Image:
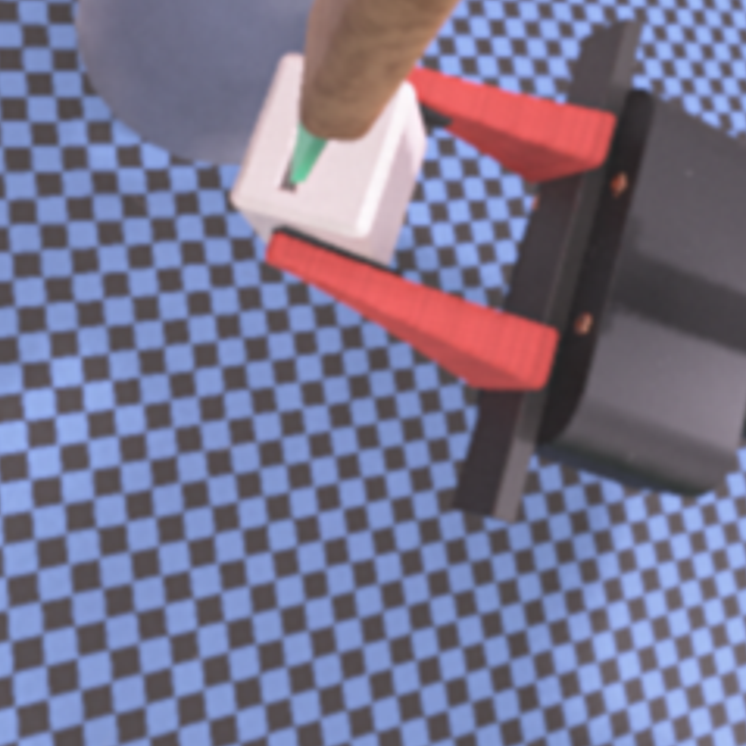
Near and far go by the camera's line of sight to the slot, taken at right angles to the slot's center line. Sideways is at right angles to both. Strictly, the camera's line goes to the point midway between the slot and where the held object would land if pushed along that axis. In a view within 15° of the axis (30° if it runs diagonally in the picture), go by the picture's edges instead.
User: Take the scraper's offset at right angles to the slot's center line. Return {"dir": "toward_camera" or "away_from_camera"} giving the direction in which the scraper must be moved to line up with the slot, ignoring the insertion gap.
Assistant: {"dir": "away_from_camera"}

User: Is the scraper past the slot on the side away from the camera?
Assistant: No

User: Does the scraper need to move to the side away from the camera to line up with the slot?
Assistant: Yes

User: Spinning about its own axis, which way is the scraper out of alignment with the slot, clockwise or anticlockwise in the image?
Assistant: It's out anticlockwise.

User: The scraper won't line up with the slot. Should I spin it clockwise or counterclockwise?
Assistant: Spin it 12° clockwise.

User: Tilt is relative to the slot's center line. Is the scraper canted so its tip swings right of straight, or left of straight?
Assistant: Left

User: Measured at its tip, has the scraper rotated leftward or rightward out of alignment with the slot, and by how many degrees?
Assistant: Leftward, 13°

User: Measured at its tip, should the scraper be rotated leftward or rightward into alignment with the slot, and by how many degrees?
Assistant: Rightward, 13°

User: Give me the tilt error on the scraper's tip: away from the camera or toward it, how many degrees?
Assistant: Away from the camera, 14°

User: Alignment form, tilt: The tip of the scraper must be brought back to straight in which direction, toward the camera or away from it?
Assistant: The tip must be brought back 14° toward the camera.

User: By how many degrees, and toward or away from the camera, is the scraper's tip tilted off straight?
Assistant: 14 degrees, away from the camera.
